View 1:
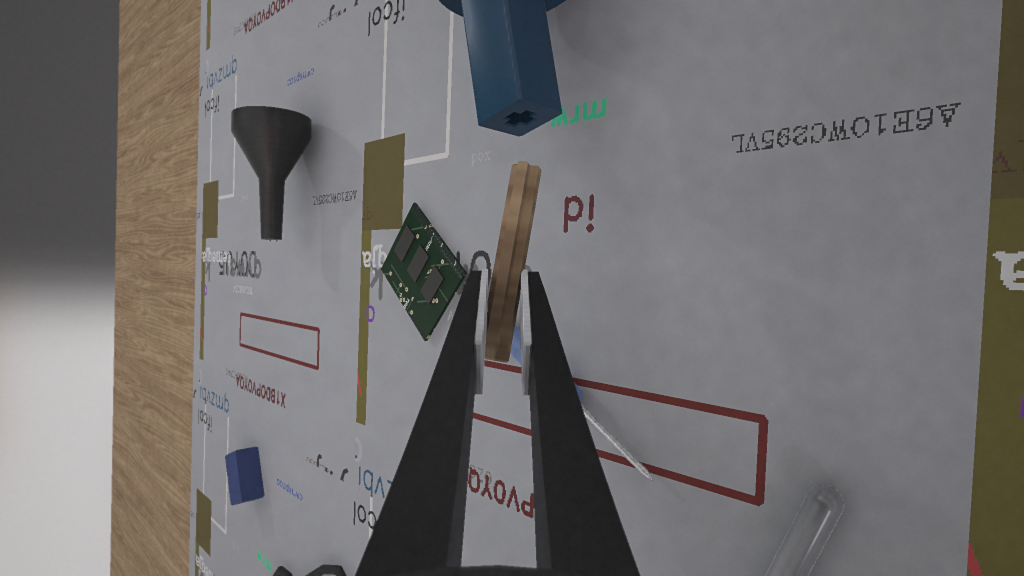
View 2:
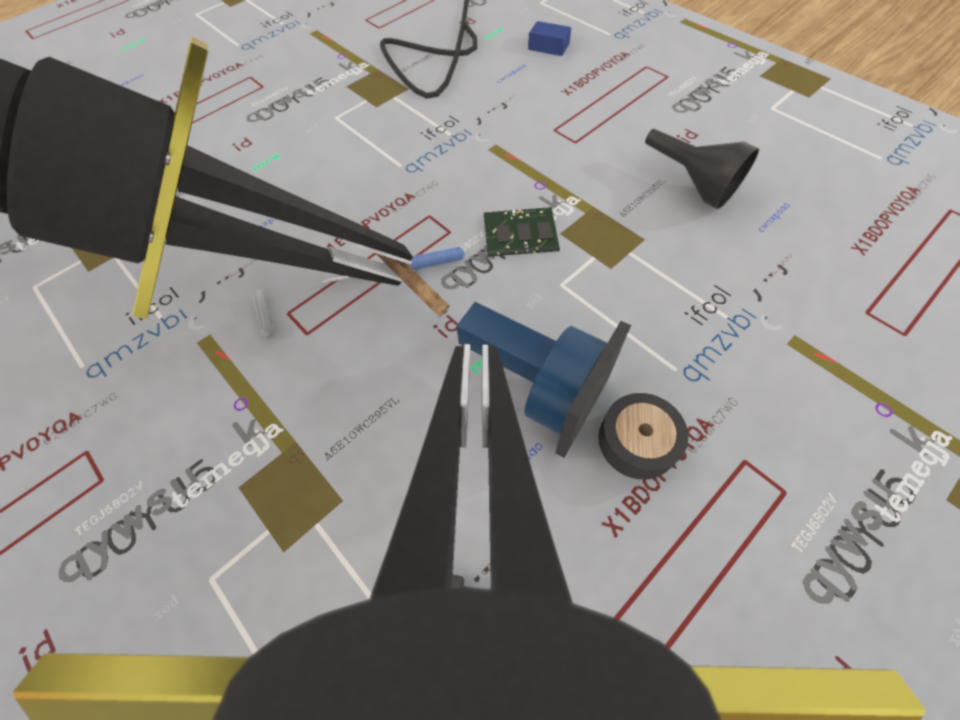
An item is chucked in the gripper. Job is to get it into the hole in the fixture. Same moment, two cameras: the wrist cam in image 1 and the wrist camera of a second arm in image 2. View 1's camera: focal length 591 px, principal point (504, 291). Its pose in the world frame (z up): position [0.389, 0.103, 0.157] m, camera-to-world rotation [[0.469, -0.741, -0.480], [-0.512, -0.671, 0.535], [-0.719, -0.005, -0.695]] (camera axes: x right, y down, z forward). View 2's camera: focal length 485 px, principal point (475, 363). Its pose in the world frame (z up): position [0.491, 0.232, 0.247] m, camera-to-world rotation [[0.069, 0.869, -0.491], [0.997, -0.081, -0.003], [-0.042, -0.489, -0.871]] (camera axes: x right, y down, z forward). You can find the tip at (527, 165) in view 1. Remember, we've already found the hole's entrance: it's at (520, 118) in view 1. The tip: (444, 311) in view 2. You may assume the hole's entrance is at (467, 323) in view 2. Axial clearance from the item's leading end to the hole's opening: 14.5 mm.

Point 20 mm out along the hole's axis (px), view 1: (530, 183)
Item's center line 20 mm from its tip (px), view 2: (419, 286)
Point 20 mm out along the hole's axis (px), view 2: (436, 307)
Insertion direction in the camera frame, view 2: [0.85, 0.45, -0.29]
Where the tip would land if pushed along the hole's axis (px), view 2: (467, 322)
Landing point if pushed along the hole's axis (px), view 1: (520, 119)
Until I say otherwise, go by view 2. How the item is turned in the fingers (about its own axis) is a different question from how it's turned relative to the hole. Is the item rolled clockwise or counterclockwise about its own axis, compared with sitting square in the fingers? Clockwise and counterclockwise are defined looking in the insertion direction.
Counterclockwise
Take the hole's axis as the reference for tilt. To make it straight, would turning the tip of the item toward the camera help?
Yes
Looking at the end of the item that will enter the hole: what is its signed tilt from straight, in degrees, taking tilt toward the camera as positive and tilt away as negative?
-4.4°
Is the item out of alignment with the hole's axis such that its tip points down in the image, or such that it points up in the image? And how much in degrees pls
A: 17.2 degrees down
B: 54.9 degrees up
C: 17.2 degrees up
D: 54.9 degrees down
A
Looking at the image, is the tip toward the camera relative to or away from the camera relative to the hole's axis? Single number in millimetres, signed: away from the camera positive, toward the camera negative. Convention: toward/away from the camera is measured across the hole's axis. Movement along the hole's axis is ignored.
0
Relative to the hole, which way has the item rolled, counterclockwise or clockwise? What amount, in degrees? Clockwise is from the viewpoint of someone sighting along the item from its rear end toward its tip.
27.7 degrees clockwise
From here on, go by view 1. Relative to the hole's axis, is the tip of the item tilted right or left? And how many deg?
17.8 degrees right
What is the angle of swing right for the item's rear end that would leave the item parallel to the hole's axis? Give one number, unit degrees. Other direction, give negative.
17.8
